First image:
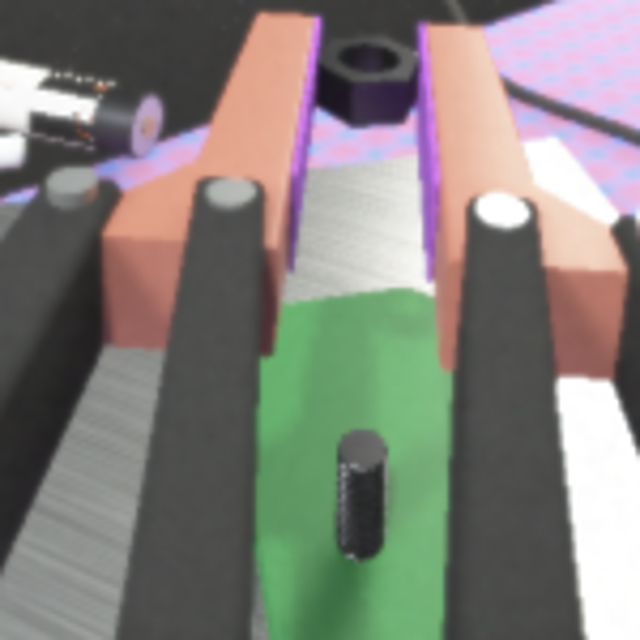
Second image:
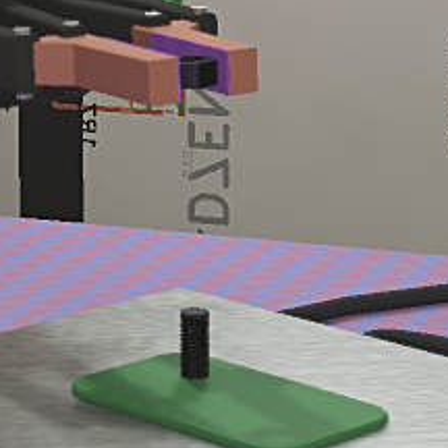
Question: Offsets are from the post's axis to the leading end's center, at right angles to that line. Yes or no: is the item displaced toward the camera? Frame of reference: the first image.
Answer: Yes
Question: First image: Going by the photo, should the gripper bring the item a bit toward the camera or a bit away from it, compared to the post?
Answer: A bit away from the camera, 3.2 mm.
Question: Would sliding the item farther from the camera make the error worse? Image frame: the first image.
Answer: No
